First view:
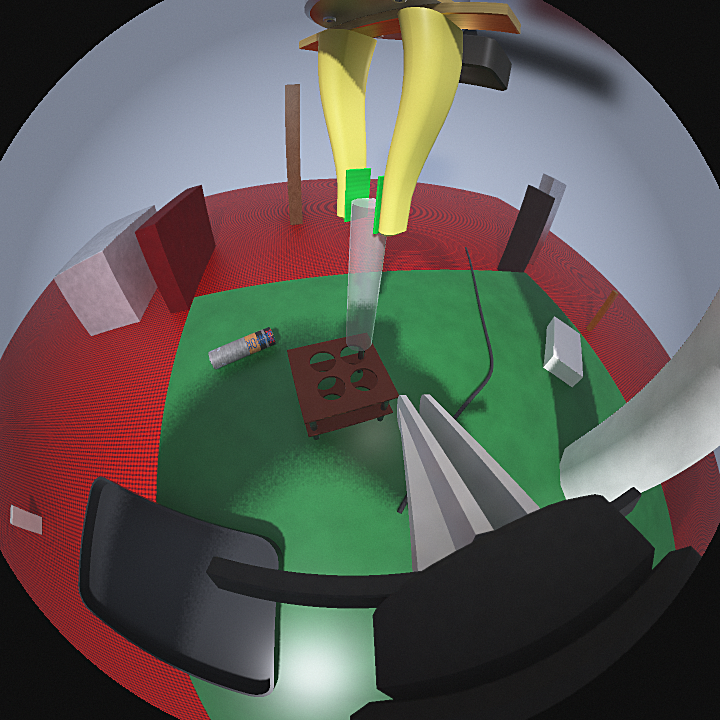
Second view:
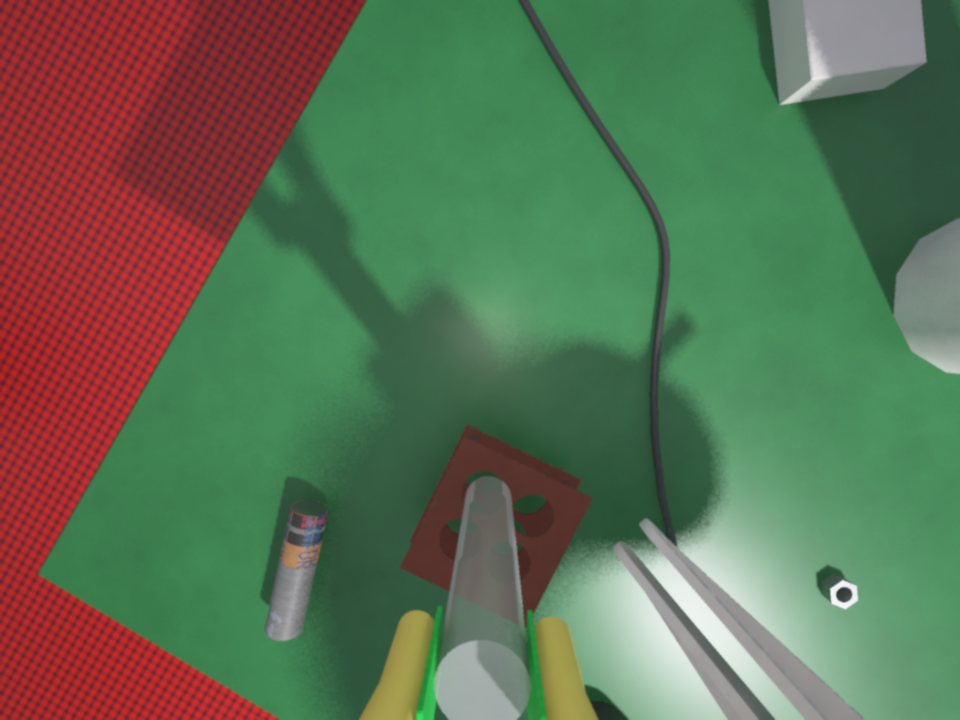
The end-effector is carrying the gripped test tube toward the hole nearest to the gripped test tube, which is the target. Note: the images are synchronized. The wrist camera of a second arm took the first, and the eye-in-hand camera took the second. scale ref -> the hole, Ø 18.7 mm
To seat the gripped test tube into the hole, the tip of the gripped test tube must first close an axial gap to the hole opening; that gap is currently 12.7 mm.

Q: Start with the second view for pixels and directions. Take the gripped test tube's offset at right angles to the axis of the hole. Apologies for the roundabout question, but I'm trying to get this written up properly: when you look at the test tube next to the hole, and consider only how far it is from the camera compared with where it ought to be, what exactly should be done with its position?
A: Move it farther from the camera
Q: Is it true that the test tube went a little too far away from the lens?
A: No
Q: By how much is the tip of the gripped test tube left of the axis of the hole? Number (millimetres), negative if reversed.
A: -2.0
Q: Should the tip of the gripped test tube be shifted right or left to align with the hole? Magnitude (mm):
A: left, 2.0 mm
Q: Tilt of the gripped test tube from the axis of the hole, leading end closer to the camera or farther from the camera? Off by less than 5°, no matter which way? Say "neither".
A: neither
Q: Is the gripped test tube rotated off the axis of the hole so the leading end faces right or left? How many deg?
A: 0°
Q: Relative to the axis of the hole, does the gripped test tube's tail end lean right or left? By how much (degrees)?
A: 0°
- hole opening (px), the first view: (353, 354)
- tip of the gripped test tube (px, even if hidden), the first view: (358, 342)
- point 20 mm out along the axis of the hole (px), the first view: (354, 335)
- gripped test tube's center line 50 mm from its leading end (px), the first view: (364, 281)
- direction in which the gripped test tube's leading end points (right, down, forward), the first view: [-0.05, 0.63, 0.77]
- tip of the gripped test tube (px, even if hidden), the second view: (488, 497)
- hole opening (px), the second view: (483, 492)
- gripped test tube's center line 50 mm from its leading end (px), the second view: (486, 562)
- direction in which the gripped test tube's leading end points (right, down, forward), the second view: [0.03, -0.05, 1.00]
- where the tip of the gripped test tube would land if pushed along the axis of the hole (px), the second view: (488, 486)
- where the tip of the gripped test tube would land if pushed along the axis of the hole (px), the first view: (357, 353)
